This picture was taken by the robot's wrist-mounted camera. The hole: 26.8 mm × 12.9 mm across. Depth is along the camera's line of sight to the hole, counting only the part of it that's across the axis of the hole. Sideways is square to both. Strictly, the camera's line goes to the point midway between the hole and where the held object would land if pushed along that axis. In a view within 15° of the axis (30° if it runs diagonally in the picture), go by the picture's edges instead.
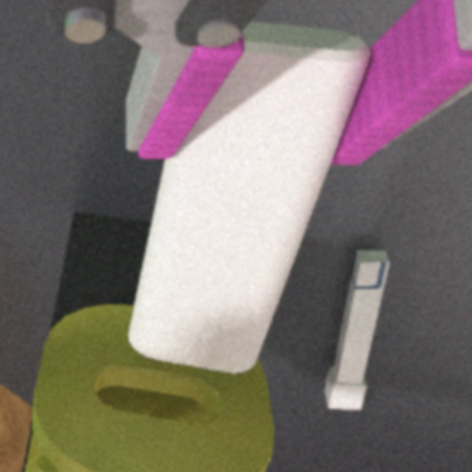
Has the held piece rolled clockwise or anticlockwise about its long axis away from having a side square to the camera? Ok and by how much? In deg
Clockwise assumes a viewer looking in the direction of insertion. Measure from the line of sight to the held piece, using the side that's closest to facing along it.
9° anticlockwise
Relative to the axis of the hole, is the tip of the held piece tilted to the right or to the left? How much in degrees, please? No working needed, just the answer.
0°
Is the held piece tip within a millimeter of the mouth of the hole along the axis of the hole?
No
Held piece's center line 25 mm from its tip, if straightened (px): (218,252)
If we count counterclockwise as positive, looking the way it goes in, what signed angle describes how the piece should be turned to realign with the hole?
2°
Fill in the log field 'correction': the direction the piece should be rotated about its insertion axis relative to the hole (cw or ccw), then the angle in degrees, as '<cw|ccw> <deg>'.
ccw 2
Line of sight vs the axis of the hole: 46°
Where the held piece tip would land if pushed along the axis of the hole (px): (178,388)
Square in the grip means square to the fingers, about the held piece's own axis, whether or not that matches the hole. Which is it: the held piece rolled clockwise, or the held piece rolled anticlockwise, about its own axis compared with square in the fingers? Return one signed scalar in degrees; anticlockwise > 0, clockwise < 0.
-13
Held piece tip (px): (190,349)
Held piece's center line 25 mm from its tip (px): (218,252)
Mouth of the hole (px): (156,393)
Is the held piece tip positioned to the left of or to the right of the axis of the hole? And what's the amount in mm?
4.3 mm right
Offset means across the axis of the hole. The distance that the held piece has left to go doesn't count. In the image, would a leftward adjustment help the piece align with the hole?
Yes
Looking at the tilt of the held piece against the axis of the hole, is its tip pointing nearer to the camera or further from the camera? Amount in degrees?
0°
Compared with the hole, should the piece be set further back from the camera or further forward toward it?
Further forward
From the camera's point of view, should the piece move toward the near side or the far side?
Toward the near side.
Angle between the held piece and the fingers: 39°
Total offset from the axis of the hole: 5.4 mm
